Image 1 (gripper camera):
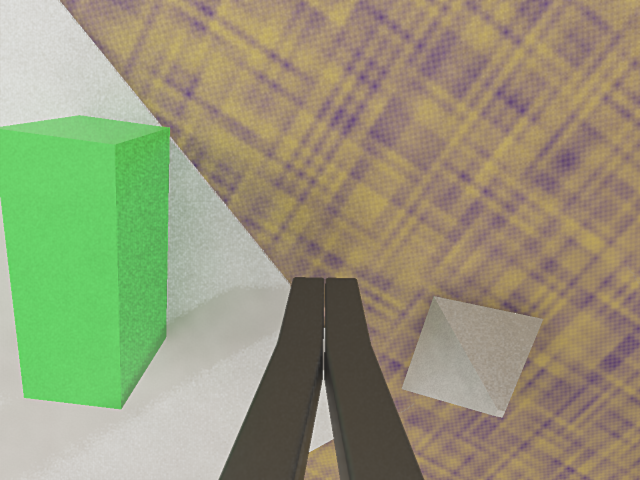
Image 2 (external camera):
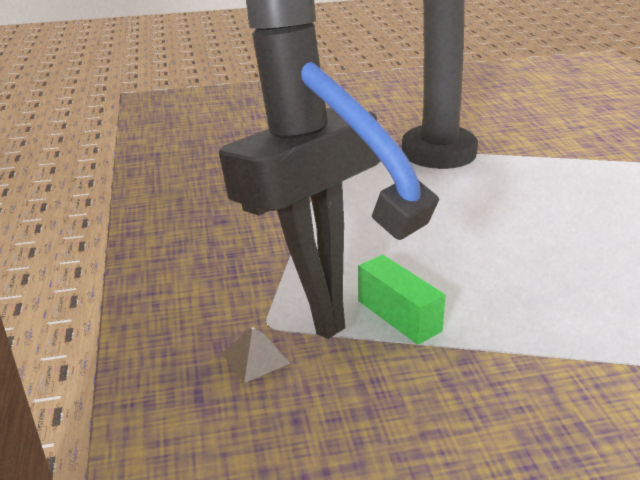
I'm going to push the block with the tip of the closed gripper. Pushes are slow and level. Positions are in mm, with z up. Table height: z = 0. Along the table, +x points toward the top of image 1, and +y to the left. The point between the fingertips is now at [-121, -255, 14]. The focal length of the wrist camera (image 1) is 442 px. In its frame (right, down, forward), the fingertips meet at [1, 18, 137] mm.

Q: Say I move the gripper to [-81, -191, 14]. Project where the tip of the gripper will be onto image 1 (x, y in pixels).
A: [97, 166]

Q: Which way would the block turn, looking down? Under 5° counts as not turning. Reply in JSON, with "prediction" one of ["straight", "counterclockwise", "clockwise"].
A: {"prediction": "counterclockwise"}
